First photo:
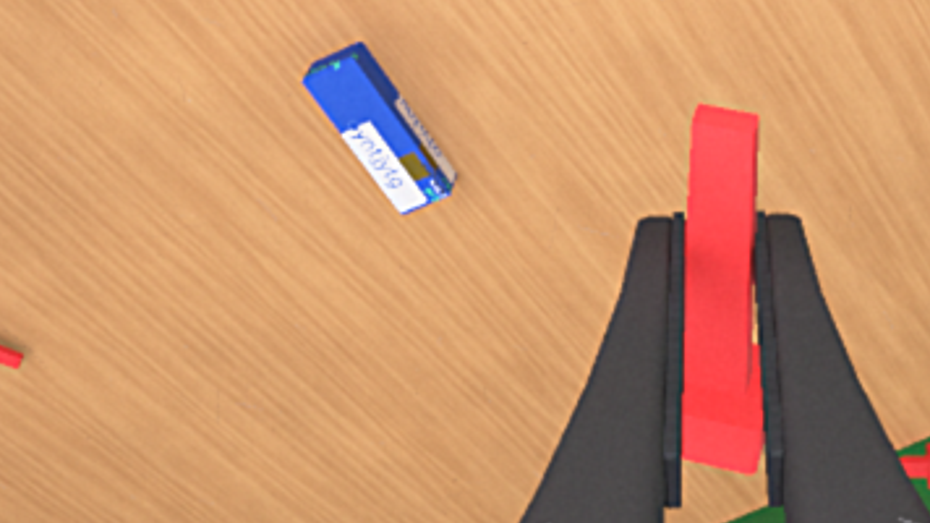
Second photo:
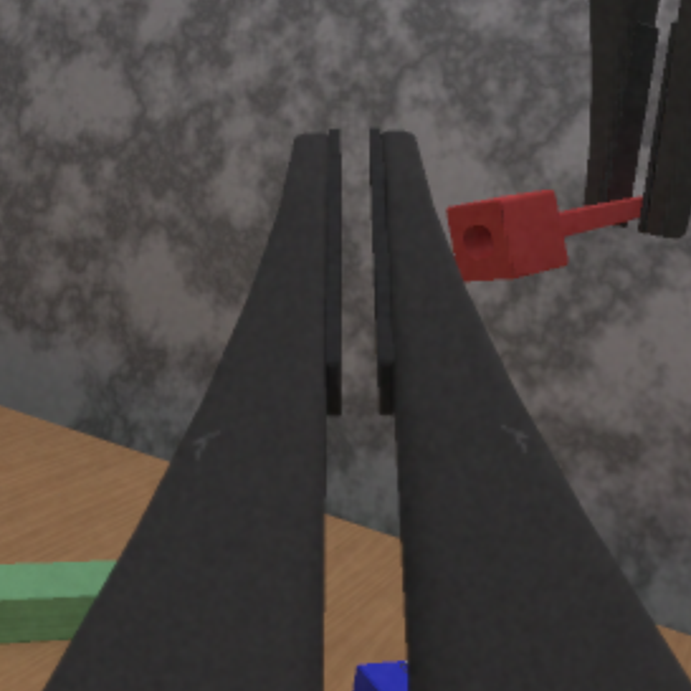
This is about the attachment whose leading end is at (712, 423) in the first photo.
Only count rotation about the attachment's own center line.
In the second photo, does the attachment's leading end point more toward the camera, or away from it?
Toward

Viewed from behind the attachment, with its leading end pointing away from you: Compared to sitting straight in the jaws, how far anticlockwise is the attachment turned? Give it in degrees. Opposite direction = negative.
-14.6
